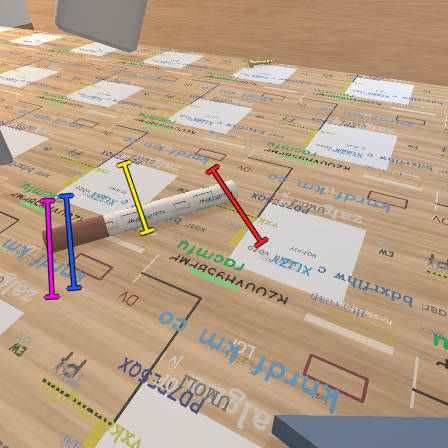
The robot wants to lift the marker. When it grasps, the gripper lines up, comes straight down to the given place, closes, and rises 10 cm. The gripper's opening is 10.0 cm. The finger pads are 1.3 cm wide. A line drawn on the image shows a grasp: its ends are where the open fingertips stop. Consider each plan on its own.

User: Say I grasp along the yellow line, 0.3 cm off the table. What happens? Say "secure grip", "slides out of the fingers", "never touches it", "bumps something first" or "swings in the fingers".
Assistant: secure grip

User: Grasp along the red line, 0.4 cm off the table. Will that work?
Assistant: Yes

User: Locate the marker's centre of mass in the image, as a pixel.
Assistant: (147, 214)
